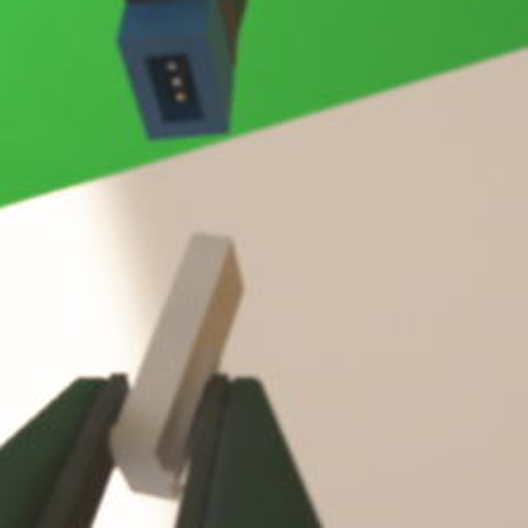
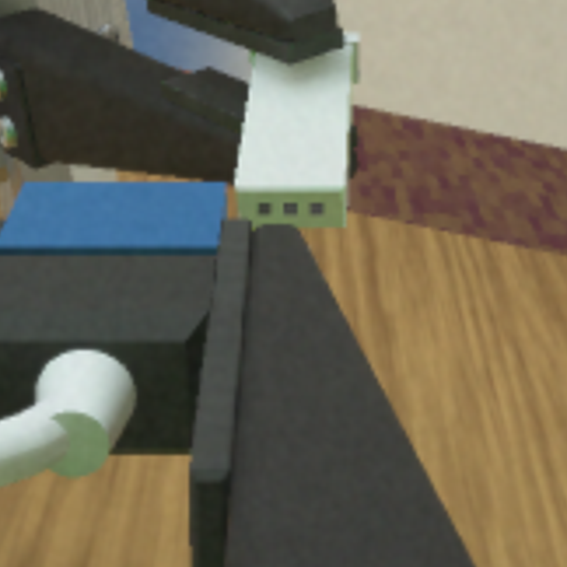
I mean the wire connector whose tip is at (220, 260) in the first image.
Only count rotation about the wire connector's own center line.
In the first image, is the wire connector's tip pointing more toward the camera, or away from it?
Away
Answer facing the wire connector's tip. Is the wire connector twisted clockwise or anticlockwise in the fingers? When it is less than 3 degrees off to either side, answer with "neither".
Clockwise
